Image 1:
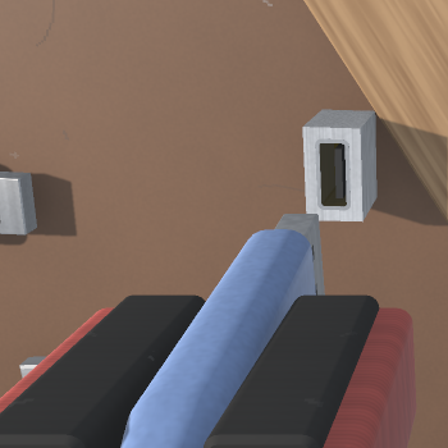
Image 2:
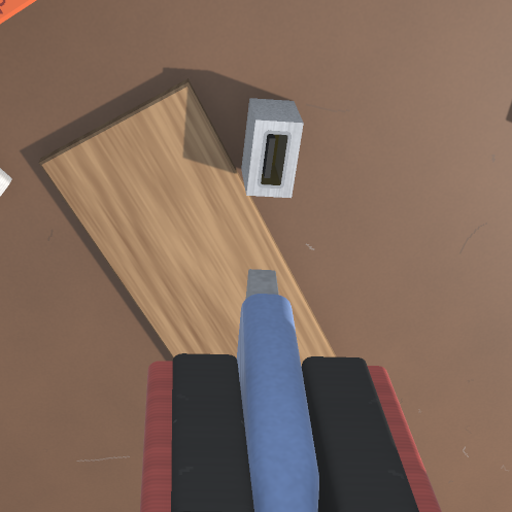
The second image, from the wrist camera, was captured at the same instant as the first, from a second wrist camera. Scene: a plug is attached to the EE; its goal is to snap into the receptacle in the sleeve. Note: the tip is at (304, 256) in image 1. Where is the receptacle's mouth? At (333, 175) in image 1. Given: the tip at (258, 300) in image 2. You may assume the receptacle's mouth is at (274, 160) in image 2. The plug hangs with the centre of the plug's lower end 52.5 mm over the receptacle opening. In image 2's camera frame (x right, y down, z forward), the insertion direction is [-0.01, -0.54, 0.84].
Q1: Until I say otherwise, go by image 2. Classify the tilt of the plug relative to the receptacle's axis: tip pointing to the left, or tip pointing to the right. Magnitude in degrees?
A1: 2 deg right

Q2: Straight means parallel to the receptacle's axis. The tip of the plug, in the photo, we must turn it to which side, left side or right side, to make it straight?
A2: left

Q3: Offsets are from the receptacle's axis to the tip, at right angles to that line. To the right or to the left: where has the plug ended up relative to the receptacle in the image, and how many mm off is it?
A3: To the left, 9.0 mm

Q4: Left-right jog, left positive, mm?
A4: -9.0 mm

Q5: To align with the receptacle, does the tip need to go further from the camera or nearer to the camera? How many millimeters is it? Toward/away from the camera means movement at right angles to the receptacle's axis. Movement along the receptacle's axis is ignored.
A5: 1.5 mm nearer

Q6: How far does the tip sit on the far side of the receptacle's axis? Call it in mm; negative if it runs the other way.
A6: 1.5

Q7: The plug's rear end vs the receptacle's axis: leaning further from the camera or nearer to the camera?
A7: Nearer

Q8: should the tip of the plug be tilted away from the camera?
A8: no

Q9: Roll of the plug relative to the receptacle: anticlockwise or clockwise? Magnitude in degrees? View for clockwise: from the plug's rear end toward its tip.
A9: 2 deg anticlockwise

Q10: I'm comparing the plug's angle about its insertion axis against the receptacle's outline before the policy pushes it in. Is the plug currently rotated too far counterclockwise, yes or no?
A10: Yes.

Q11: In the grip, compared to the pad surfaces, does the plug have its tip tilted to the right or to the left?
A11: Right
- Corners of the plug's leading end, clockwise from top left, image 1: (283, 213), (318, 212), (325, 298), (291, 299)
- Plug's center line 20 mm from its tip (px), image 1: (268, 329)
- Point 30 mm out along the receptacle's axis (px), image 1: (290, 228)
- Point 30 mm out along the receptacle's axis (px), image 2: (291, 219)
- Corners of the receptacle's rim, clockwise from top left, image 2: (267, 133), (288, 135), (280, 185), (260, 184)
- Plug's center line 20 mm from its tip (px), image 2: (265, 371)
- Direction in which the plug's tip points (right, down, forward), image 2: [0.04, -0.51, 0.86]
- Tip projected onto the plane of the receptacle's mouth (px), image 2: (237, 175)
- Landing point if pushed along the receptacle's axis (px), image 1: (375, 153)
